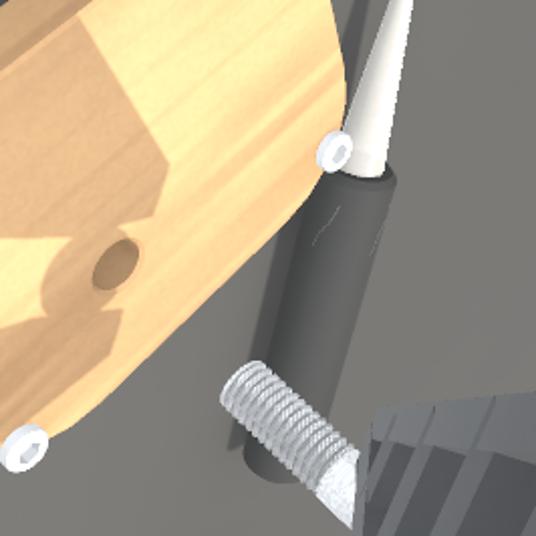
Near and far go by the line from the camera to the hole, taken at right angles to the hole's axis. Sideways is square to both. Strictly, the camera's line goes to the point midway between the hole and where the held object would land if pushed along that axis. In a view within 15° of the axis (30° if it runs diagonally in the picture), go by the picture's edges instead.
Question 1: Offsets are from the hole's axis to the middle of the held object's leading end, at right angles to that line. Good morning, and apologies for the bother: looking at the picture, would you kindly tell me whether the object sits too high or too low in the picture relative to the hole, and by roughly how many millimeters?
Too low, by 2 mm
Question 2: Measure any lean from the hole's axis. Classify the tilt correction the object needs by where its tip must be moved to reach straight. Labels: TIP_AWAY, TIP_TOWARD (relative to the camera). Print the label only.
TIP_AWAY
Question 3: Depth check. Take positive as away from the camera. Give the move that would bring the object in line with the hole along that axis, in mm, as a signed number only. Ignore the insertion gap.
-1
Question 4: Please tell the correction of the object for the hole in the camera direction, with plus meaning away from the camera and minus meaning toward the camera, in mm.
-1 mm
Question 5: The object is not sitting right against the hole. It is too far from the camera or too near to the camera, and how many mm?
Too far from the camera, by 1 mm.
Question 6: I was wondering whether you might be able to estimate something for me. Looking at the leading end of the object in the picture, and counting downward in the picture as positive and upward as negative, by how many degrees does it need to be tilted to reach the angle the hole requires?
+5°
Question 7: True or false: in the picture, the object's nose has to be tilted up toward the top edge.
False
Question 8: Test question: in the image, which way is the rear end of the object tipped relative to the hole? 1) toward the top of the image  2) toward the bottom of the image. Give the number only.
2
